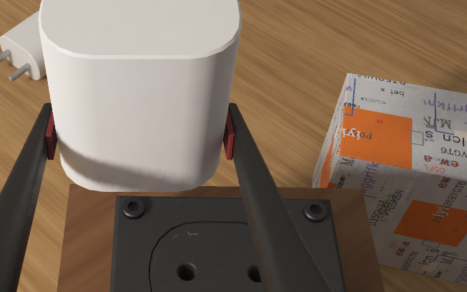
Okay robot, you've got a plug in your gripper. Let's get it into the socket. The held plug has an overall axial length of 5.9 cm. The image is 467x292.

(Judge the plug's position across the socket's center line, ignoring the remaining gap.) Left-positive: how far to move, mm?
-23.0 mm
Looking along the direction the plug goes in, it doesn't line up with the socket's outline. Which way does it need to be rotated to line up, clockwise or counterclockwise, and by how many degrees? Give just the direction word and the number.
clockwise 1.8
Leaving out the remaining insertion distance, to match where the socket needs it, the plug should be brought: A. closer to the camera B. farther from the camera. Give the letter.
A
